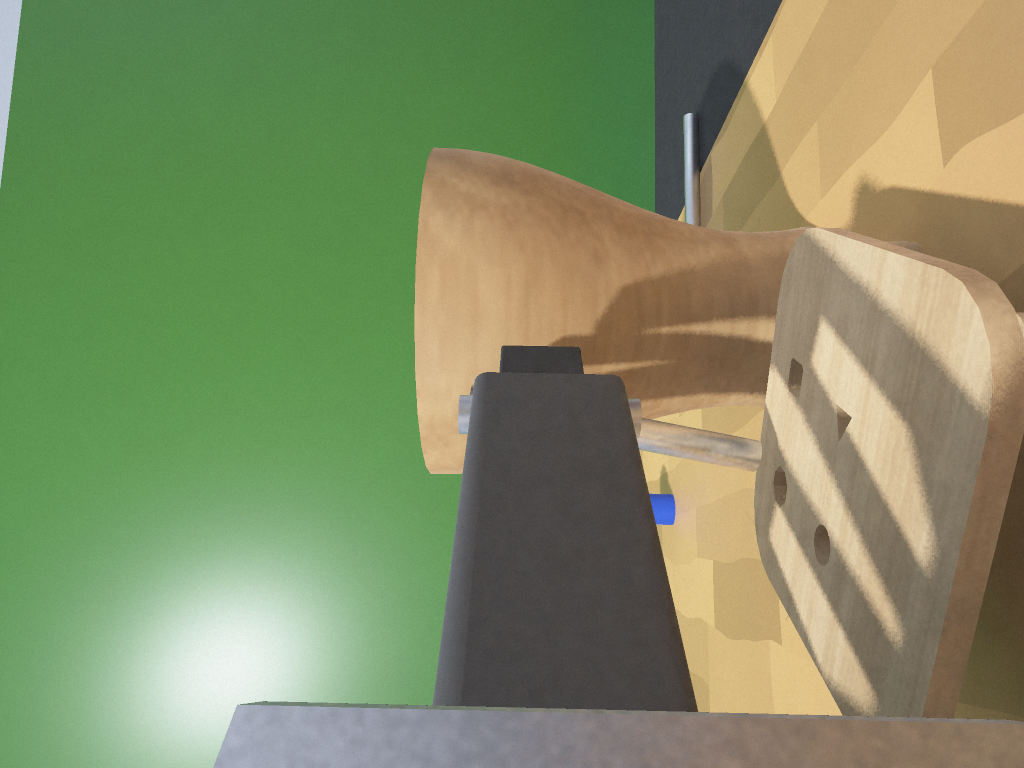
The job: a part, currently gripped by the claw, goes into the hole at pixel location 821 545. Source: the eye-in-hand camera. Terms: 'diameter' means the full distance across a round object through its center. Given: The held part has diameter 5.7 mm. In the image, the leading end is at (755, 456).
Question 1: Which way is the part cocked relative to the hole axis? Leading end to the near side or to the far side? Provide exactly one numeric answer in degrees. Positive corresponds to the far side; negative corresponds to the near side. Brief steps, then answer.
If it were straight, the part would be seen about 73° from end-on
It's seen about 69° from end-on
Its rear end leans 73 - 69 = 4° to the near side, so its leading end points to the far side
Final answer: 4

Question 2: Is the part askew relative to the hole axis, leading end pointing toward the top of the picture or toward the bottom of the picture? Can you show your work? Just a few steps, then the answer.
Leading end at (755, 456)
10 mm back along its center line: (701, 445)
If it were straight, that would be at (699, 454)
The difference has a component of 9.2 px toward the top of the picture
At about 5.62 px/mm, that's 9.2 / 5.62 = 1.6 mm
Its rear end leans asin(1.6 / 10) = 9° that way, so its leading end points toward the bottom of the picture
Final answer: Down

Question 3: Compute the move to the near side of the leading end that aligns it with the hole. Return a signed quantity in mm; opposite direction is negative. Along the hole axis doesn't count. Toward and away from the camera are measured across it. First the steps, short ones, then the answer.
Leading end at (755, 456), hole at (821, 545)
Gap along the axis ≈ 4.1 mm
Pushed straight in, it lands at (778, 456)
Its miss has a component of 40.6 px to the far side
Scale that way ≈ 2.2 px/mm
Offset = 40.6 / 2.2 = 18.5 mm
Final answer: 18.5
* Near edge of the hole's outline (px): (830, 546)
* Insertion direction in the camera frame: [1.00, 0.02, -0.01]
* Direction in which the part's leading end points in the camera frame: [0.98, 0.19, 0.04]
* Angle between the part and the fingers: 93°
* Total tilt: 10°
